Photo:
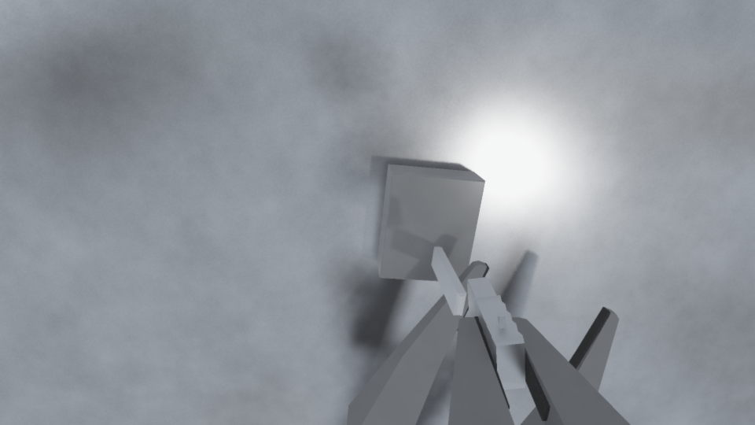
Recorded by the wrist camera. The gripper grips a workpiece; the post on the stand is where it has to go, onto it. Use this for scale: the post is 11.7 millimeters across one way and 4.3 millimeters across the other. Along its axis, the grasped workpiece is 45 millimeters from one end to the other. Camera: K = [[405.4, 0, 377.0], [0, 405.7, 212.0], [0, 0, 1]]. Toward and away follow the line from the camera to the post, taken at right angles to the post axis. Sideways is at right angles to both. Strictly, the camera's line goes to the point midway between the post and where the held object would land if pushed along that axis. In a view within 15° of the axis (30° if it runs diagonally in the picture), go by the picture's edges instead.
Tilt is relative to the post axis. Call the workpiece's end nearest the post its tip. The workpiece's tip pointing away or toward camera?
away
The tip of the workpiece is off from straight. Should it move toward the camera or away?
toward
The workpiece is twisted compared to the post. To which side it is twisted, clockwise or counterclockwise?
Counterclockwise
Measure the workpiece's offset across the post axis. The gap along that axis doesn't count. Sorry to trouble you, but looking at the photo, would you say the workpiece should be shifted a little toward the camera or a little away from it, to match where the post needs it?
away
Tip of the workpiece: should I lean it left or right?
Left.
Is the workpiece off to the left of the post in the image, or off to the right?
It's off to the right.
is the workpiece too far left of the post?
no
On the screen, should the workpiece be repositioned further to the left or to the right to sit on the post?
It should be repositioned further to the left.
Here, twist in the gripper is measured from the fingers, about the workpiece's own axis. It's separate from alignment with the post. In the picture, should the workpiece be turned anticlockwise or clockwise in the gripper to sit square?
clockwise
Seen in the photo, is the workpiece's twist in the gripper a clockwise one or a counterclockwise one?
It's a counterclockwise twist.
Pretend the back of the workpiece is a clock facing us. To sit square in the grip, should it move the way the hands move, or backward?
It should move the way the hands move, 7.5°.
